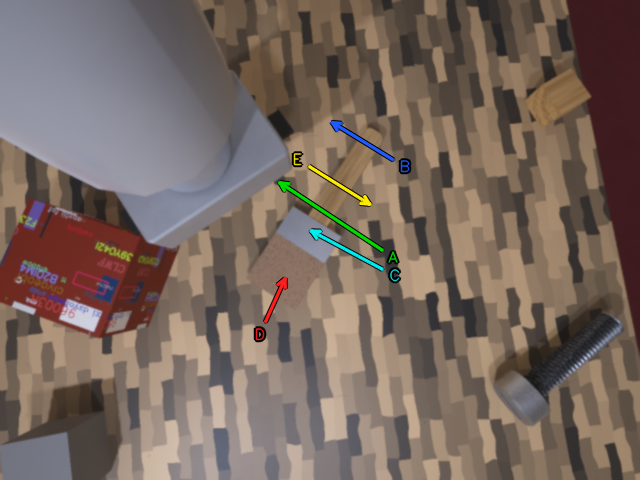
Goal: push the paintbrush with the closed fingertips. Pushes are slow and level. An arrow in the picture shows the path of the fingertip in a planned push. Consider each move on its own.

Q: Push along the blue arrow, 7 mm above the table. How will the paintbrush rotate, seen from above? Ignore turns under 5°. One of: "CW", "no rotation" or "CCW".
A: CCW

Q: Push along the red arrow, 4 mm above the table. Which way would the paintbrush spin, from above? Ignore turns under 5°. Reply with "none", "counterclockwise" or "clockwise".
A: none
